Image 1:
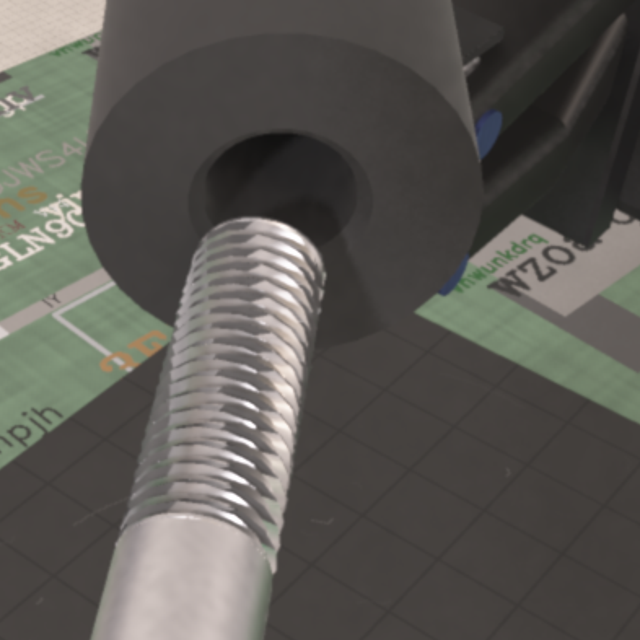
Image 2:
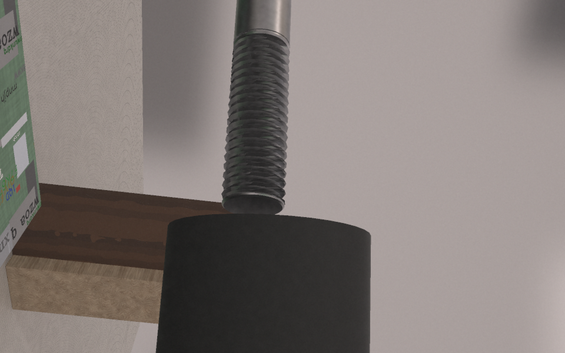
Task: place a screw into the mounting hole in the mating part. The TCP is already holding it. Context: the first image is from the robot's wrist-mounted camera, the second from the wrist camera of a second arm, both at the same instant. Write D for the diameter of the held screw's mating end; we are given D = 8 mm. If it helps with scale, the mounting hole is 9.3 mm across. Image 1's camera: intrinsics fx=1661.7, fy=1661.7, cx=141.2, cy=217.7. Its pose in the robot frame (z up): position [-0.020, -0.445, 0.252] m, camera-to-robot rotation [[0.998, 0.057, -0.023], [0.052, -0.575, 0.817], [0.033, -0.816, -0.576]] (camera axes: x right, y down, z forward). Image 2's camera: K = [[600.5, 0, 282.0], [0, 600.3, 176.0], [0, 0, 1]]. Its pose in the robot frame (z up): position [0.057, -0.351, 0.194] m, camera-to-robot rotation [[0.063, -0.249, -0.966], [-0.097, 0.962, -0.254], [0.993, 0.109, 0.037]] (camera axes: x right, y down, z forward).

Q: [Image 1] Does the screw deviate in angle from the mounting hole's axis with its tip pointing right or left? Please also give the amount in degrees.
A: Right, 8°
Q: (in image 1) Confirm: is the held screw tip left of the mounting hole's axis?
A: Yes
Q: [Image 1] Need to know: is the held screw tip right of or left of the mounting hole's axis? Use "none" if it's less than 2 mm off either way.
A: none
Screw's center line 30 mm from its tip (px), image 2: [263, 7]
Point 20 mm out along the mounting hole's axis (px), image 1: [284, 447]
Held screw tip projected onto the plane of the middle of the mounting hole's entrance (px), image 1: [259, 231]
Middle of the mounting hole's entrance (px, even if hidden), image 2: [269, 233]
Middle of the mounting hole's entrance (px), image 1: [280, 204]
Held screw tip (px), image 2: [252, 207]
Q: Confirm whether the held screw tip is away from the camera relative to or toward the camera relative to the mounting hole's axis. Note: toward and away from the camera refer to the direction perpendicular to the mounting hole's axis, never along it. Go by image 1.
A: Away
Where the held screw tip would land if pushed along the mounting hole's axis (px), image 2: [251, 233]
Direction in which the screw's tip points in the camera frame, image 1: [0.19, -0.61, 0.77]
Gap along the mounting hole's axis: 3.3 mm
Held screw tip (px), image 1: [259, 266]
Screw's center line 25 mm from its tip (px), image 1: [186, 597]
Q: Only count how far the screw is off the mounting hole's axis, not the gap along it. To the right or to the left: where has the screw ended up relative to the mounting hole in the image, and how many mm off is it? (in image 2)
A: To the left, 2.2 mm
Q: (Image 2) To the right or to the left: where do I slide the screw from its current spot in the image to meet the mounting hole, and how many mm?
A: To the right, 2.2 mm
